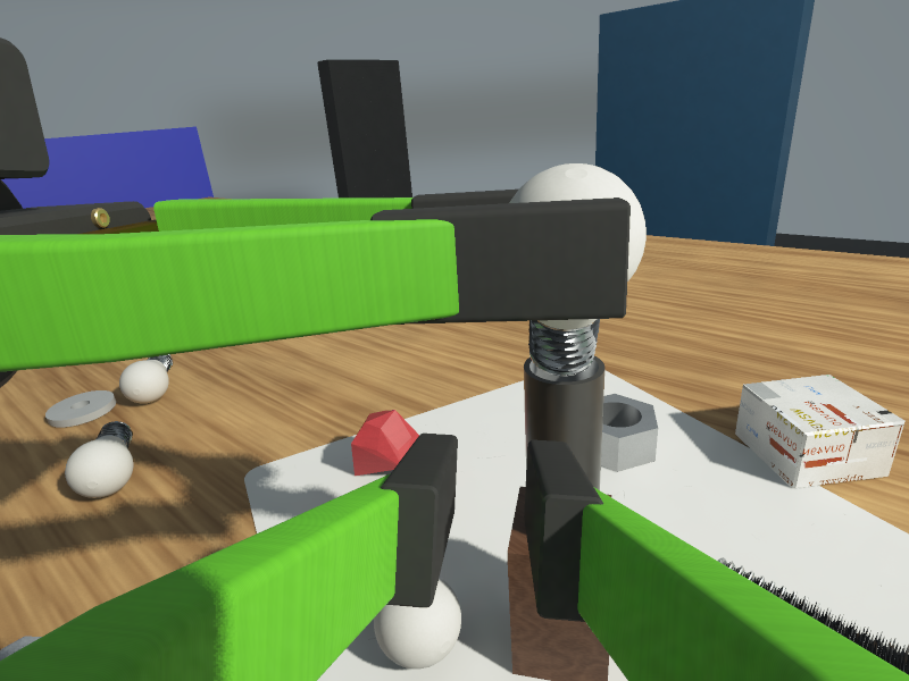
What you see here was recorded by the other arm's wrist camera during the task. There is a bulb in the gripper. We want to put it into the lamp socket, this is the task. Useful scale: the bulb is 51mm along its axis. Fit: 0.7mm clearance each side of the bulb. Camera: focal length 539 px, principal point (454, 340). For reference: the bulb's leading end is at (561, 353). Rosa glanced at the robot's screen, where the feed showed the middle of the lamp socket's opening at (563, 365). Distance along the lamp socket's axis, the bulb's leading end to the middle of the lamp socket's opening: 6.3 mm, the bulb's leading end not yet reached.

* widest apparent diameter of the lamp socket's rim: 69 px
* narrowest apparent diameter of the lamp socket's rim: 30 px
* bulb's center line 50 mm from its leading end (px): (576, 176)
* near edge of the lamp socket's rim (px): (563, 381)
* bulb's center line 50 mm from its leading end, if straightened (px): (562, 148)
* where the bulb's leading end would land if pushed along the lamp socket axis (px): (561, 374)
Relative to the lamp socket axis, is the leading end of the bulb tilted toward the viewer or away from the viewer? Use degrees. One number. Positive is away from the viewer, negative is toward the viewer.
22
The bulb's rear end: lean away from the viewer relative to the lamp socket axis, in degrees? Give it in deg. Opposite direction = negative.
-22
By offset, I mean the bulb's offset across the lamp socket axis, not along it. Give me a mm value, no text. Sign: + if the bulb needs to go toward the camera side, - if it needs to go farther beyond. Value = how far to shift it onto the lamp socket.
-5.3
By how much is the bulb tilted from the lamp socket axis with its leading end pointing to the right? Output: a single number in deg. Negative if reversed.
-3
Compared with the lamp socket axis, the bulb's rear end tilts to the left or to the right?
right
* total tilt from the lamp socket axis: 22°
